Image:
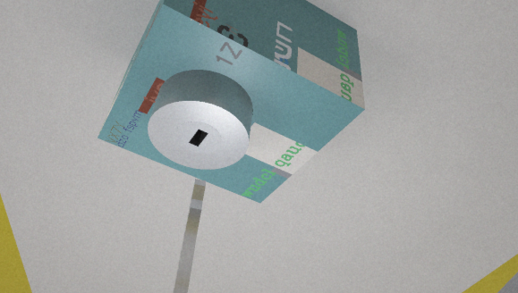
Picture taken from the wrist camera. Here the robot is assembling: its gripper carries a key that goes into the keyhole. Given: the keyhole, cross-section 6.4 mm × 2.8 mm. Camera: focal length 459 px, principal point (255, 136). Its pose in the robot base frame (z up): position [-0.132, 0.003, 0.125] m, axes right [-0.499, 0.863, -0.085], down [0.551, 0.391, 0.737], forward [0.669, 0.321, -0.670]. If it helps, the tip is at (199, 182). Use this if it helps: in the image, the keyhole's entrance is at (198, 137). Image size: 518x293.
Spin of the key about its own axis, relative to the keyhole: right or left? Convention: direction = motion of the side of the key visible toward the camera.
left
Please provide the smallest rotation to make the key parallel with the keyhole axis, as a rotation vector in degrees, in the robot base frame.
[0, 5, 0]
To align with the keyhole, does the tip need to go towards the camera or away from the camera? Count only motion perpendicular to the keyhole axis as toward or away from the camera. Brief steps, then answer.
Tip at (199, 182), keyhole at (198, 137)
Gap along the axis ≈ 14.8 mm
Pushed straight in, it lands at (209, 135)
Its miss has a component of 4.3 px towards the camera
Scale that way ≈ 2.56 px/mm
Offset = 4.3 / 2.56 = 1.7 mm
=> away
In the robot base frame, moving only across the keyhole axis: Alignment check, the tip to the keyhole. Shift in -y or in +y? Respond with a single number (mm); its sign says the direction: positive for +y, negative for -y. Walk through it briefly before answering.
Move right ≈ -2.7 mm, along [-0.29, 0.96, 0.00]
Move away from the camera ≈ 1.7 mm, along [0.96, 0.29, 0.00]
y: -2.7 × 0.96 + 1.7 × 0.29 = -2.1 mm
=> -2.1
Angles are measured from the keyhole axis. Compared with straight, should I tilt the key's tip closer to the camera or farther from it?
Closer to the camera.
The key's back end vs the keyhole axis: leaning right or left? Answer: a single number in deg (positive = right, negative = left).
+1
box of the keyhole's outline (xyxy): [188, 128, 208, 146]
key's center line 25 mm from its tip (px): (182, 279)
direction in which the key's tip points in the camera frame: [0.05, -0.69, 0.73]
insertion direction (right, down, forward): [0.09, -0.74, 0.67]
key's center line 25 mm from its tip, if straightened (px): (178, 284)
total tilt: 5°
